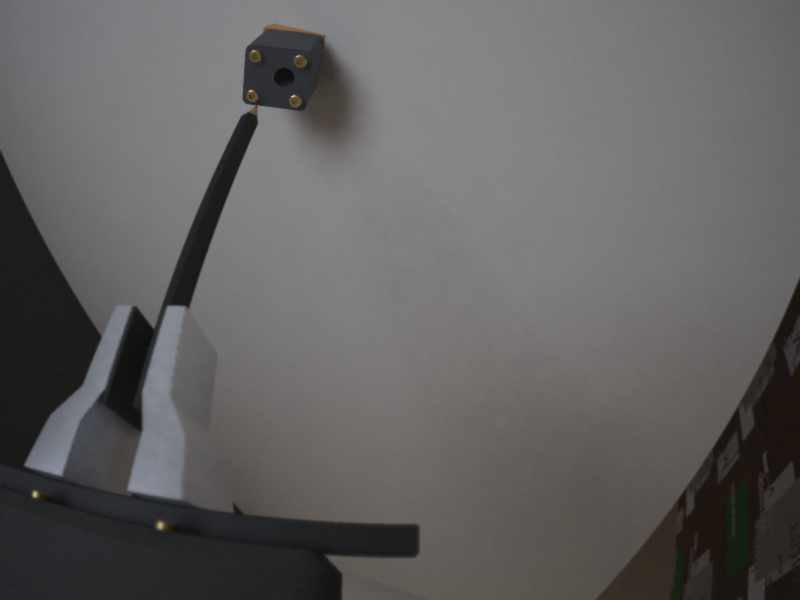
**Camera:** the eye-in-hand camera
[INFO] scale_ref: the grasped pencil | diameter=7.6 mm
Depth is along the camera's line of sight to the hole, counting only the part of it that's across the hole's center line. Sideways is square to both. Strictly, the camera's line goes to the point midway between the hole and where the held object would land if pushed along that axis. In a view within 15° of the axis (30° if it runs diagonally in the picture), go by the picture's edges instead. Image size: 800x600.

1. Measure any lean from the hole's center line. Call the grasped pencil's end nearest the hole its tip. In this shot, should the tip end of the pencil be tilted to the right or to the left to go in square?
It should be tilted to the right.
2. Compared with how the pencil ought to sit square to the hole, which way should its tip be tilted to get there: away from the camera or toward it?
Away from the camera
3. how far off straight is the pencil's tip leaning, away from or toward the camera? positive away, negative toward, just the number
-6.5°
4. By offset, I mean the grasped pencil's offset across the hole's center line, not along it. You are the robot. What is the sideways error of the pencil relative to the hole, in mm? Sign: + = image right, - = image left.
-3 mm
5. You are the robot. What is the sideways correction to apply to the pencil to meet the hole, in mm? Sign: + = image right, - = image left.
+3 mm
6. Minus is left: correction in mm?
3 mm
